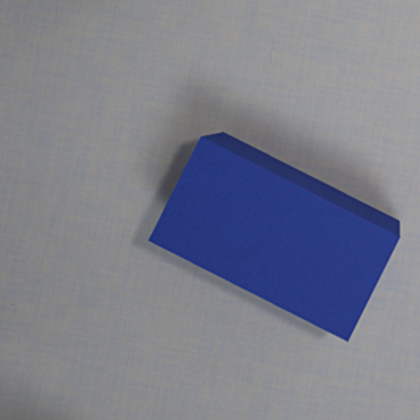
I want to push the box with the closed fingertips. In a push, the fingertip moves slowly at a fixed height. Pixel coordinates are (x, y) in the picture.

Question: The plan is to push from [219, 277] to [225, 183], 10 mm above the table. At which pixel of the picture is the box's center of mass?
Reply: [281, 230]

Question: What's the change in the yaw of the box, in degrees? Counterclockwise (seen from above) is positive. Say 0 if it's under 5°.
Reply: -34
